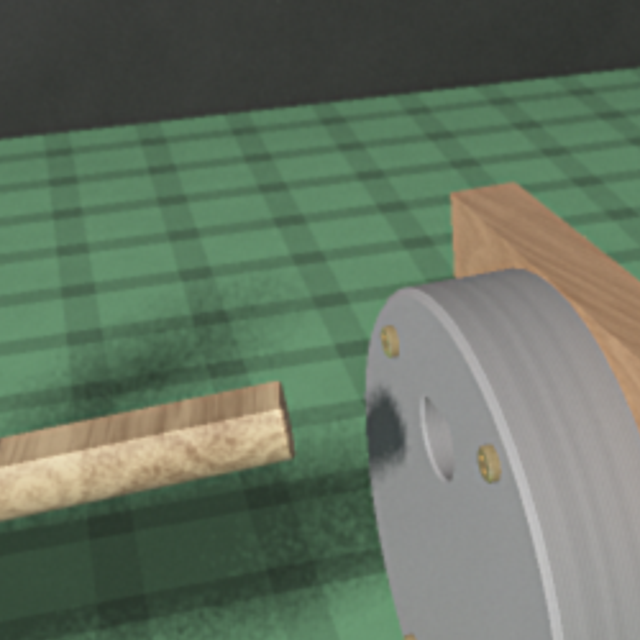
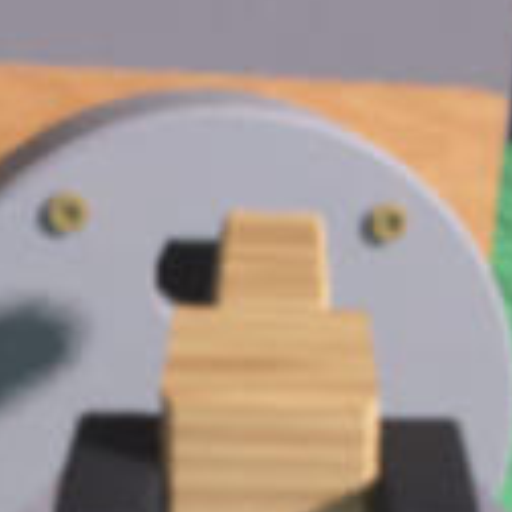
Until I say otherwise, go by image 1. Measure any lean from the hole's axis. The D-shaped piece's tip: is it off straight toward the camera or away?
Toward, by 14°.

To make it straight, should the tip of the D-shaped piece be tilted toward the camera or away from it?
The tip should be tilted 14° away from the camera.

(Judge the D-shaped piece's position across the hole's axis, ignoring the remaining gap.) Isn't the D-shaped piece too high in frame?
Yes

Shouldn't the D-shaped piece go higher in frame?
No

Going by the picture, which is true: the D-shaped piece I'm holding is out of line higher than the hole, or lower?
higher

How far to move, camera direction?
8 mm away from the camera.

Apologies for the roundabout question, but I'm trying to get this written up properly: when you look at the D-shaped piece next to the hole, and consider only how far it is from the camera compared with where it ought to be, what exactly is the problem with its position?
It's too close to the camera

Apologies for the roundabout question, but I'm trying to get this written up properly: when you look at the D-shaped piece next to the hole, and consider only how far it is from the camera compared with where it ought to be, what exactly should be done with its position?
Move it farther from the camera
